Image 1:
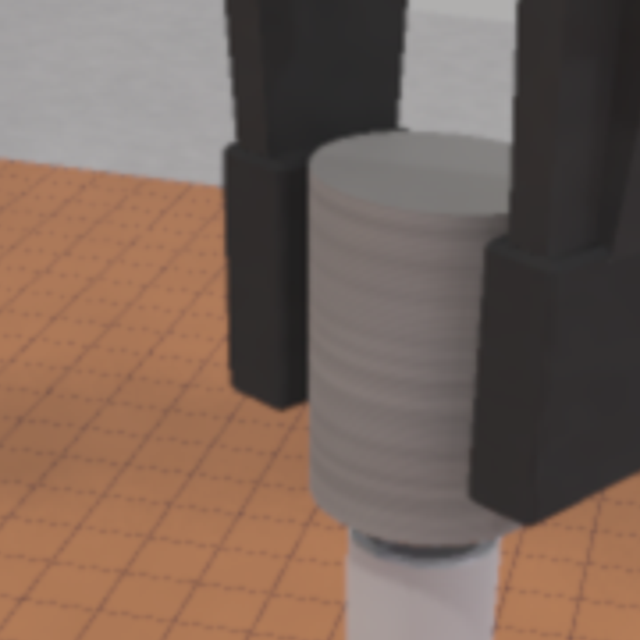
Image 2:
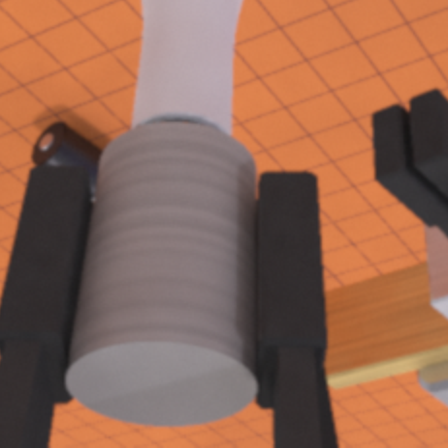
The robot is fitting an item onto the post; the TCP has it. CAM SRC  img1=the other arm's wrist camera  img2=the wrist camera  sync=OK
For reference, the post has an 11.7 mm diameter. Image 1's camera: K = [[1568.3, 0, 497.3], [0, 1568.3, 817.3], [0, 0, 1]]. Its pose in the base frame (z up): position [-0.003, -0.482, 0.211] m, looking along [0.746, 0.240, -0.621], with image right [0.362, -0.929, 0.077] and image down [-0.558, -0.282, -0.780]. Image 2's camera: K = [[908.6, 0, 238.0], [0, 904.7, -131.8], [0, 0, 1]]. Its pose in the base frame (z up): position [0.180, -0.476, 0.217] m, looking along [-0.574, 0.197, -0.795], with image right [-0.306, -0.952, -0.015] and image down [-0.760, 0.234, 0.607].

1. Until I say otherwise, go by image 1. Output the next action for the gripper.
It's lined up and straight, so push it straight on.
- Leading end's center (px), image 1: [426, 490]
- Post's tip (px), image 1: [425, 527]
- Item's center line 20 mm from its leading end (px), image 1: [441, 221]
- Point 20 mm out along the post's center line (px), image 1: [438, 267]
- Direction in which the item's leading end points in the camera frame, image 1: [-0.08, 0.78, 0.62]
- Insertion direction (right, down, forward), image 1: [-0.08, 0.78, 0.62]
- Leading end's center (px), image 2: [178, 168]
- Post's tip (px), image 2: [180, 145]
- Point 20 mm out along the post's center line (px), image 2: [166, 317]
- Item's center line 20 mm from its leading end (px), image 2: [164, 349]
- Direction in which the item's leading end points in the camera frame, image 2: [0.01, -0.61, 0.79]
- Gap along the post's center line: 3.1 mm
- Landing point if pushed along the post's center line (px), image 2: [180, 145]
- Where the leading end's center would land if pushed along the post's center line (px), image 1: [425, 527]
